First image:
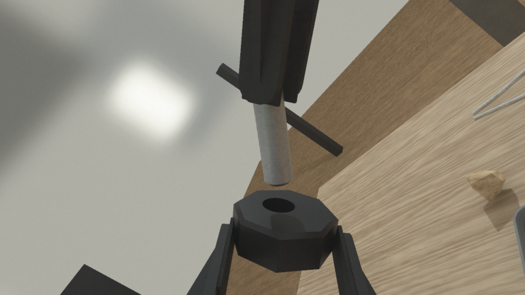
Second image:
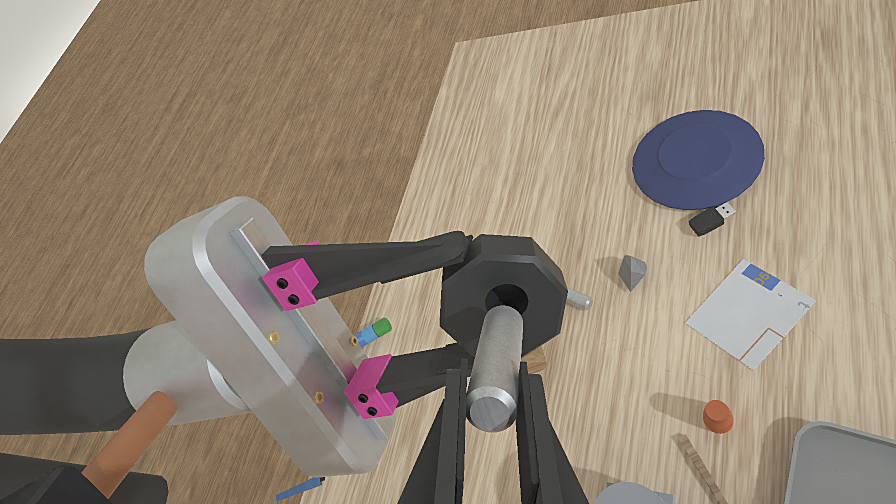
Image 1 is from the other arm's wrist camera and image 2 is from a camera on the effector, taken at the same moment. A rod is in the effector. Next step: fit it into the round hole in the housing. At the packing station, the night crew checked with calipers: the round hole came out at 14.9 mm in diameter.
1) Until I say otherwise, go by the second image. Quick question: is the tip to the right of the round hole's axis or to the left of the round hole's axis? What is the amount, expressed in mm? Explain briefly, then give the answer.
Tip at (503, 321), round hole at (506, 302)
Gap along the axis ≈ 11.6 mm
Pushed straight in, it lands at (501, 301)
Its miss has a component of 4.8 px to the left
Scale that way ≈ 2.92 px/mm
Offset = 4.8 / 2.92 = 1.6 mm
So: 1.6 mm left

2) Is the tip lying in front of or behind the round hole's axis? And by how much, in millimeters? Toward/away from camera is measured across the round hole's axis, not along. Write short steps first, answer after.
The second image: tip at (503, 321), round hole at (506, 302)
The first image: tip at (279, 182), round hole at (278, 204)
Let g be the gap along the axis, d the offset away from the second image's camera, and s the offset to the right in the second image
s ≈ -1.6 mm
In the second image it looks 6.0 mm out along the axis: 0.56 g + 0.83 d + 0.01 s = 6.0
In the first image it looks 9.8 mm out along the axis: 0.9 g - 0.11 d + 0.41 s = 9.8
Solving: g = 11.6 mm, d = -0.5 mm
So: 0.5 mm in front

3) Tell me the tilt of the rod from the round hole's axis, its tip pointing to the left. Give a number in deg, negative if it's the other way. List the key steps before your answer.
Tip at (503, 321)
50 mm back along its center line: (490, 410)
If it were straight, that would be at (516, 443)
The difference has a component of 22.4 px to the left
At about 4.2 px/mm, that's 22.4 / 4.2 = 5.3 mm
Its tail end leans asin(5.3 / 50) = 6° that way, so its tip points to the right
So: -6

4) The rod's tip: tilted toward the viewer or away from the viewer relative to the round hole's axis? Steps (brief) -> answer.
Tip at (503, 321)
50 mm back along its center line: (490, 410)
If it were straight, that would be at (516, 443)
The difference has a component of 30.6 px toward the viewer
At about 3.06 px/mm, that's 30.6 / 3.06 = 10.0 mm
Its tail end leans asin(10.0 / 50) = 12° that way, so its tip points away from the viewer
So: away
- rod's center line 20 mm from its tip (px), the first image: (273, 138)
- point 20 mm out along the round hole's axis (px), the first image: (283, 163)
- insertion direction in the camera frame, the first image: [-0.09, 0.96, 0.26]
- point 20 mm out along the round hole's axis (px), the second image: (510, 338)
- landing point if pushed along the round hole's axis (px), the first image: (276, 206)

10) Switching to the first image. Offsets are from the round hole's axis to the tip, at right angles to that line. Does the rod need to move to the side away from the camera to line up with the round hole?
Yes

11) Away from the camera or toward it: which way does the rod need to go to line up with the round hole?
away
